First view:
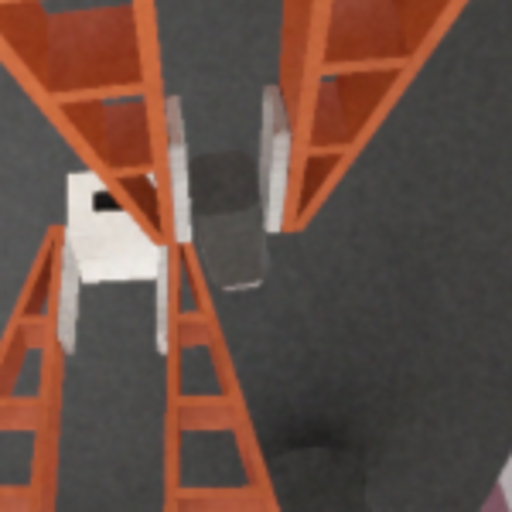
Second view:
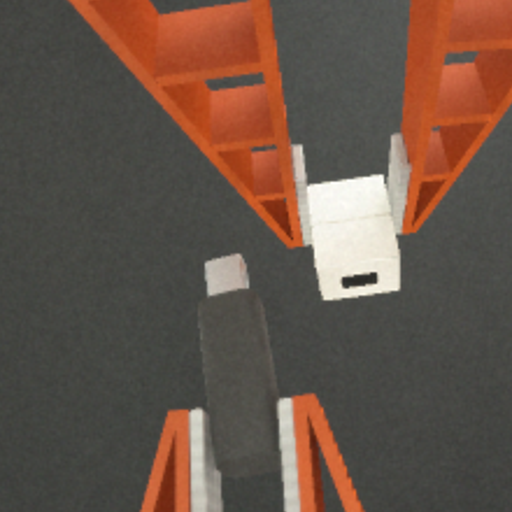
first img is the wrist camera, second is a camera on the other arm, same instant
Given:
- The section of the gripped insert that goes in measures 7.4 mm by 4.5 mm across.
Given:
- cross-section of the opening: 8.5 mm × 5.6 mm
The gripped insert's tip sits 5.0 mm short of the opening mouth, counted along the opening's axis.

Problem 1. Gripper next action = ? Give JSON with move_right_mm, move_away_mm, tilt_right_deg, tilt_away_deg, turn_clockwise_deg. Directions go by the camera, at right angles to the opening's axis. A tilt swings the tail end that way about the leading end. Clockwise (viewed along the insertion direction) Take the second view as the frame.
{"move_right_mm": 27.8, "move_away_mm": 20.5, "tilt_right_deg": -5, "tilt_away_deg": 4, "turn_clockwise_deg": 3}
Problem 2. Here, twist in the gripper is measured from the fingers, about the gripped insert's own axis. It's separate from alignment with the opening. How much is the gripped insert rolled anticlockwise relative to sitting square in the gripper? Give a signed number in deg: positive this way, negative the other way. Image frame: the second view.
0.2
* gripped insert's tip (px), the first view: [241, 278]
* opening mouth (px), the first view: [110, 200]
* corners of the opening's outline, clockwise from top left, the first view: [91, 190], [130, 188], [130, 210], [91, 213]
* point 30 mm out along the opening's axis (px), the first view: [93, 119]
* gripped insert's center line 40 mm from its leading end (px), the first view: [222, 185]
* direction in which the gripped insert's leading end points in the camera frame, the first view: [0.18, 0.40, 0.90]
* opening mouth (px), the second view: [359, 280]
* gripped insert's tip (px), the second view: [225, 263]
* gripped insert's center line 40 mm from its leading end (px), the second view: [252, 459]
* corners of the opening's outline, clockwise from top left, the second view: [340, 277], [377, 271], [378, 283], [342, 288]
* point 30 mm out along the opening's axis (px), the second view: [378, 405]
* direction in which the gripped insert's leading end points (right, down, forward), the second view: [-0.17, -0.76, 0.63]
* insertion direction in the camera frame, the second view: [-0.08, -0.81, 0.58]
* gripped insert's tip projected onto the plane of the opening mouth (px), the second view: [225, 242]
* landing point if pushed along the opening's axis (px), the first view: [240, 288]
